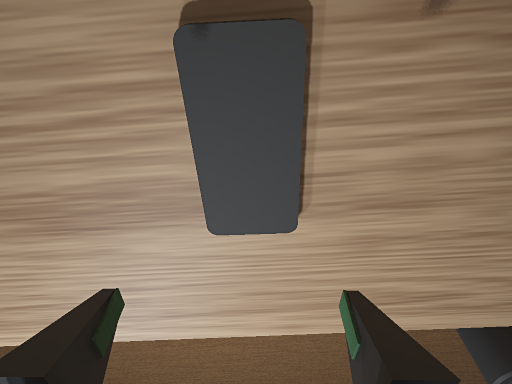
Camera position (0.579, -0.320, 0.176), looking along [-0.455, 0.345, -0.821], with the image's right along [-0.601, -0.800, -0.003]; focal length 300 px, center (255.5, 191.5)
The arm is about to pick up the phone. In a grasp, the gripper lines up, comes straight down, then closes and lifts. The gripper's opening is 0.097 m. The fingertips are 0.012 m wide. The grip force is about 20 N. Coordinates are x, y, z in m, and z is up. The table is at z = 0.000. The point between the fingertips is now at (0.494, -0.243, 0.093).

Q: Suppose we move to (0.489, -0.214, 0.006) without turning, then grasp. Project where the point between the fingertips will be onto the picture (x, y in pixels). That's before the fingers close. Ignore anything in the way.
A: (214, 211)

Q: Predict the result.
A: A finger hits the phone on the way in.
